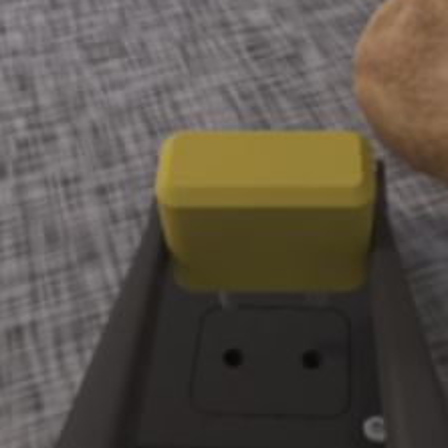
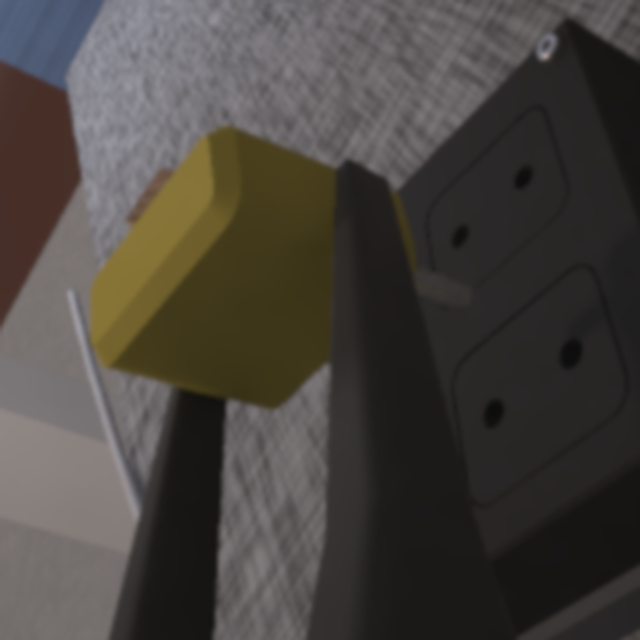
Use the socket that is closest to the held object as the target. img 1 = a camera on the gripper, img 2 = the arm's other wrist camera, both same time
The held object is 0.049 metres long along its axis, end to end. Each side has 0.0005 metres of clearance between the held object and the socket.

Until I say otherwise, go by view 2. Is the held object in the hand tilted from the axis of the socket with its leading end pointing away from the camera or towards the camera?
Away

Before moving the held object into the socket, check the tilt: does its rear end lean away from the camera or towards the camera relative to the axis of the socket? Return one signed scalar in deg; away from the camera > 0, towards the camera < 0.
-5

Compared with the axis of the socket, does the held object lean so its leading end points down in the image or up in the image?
Up

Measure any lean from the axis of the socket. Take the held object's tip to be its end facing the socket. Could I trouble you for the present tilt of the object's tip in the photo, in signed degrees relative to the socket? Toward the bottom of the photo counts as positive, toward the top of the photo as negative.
-4°

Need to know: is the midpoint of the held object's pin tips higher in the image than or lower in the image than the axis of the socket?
Higher

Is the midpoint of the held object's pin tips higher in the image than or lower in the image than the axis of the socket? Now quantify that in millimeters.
Higher, 0.7 mm

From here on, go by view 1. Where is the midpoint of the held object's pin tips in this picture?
(273, 301)

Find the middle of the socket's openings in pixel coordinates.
(272, 358)

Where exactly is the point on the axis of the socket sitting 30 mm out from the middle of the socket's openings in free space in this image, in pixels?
(268, 281)

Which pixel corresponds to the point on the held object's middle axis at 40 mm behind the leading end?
(267, 191)

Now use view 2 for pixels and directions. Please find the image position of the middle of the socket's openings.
(531, 384)

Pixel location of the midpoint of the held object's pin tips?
(426, 334)

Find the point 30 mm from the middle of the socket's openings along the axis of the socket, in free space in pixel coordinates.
(387, 322)

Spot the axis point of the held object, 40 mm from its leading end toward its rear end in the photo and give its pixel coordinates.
(206, 262)

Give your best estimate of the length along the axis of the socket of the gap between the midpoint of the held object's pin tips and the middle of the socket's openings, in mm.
23.0 mm

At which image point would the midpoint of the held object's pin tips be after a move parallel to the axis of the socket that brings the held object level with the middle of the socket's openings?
(534, 381)

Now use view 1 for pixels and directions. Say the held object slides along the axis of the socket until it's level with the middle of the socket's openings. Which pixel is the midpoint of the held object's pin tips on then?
(276, 358)
